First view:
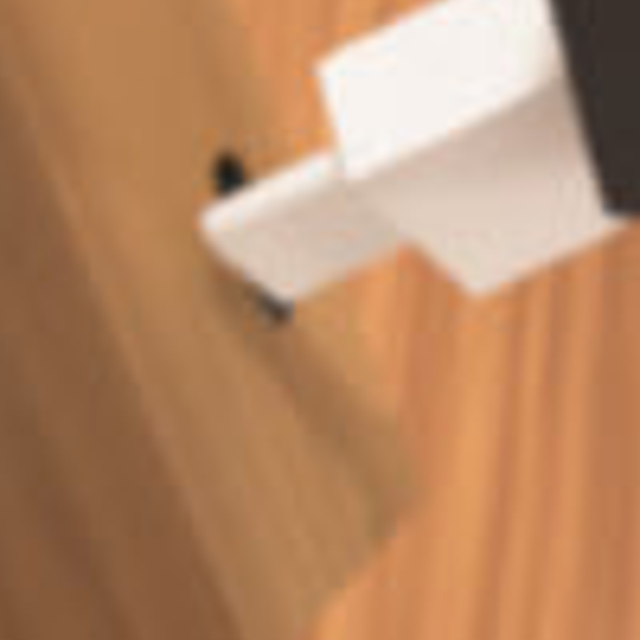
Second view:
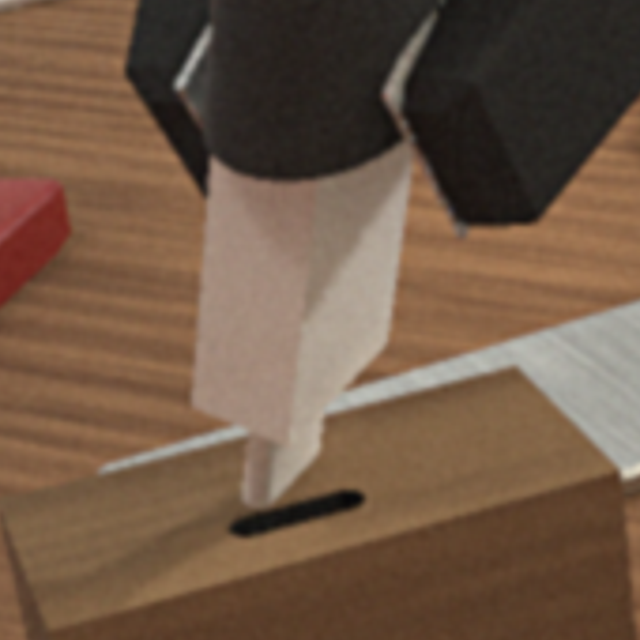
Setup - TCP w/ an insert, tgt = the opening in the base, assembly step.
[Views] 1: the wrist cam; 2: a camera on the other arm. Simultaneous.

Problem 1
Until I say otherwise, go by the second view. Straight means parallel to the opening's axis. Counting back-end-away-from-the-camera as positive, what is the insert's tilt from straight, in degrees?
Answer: -15 degrees
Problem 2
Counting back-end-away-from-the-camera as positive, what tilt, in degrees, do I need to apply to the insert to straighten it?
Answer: 15 degrees
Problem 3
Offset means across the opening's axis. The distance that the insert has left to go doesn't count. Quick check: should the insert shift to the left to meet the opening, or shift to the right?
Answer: It should shift to the right.
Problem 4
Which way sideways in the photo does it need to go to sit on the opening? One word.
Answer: right
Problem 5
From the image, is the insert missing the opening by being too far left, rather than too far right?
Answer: Yes
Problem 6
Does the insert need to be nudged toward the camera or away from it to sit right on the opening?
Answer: Toward it
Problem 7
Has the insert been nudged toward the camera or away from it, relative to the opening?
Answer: Away from it
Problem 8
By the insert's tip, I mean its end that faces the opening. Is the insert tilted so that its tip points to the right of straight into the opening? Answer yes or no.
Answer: no
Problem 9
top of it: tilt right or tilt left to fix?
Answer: left
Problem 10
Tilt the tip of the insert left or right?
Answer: Right
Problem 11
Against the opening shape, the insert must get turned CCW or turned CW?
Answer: CW
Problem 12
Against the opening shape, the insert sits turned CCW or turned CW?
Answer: CCW
